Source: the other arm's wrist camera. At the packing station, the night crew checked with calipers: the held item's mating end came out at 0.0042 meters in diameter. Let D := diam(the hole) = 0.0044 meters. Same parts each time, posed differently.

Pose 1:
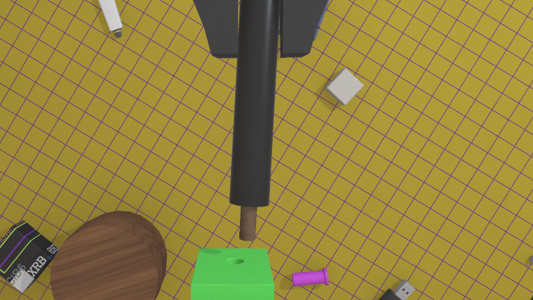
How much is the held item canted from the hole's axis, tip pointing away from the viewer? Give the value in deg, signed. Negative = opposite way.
-1.4
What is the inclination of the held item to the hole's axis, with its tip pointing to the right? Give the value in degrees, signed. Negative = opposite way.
-2.7
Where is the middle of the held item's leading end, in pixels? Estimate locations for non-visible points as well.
[247, 239]
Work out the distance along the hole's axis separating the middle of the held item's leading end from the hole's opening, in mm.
5.3

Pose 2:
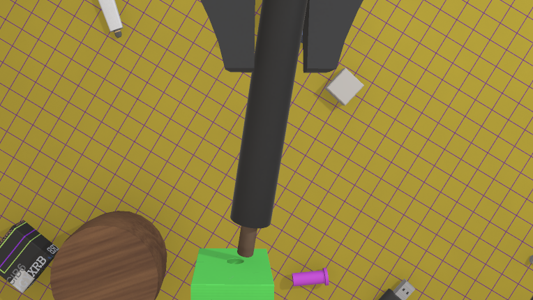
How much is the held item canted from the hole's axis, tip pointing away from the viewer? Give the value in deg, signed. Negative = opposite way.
+8.9
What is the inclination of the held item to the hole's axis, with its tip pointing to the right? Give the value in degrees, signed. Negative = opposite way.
-7.8
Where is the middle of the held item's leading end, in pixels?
[245, 253]
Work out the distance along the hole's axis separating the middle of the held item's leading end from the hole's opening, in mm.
1.9
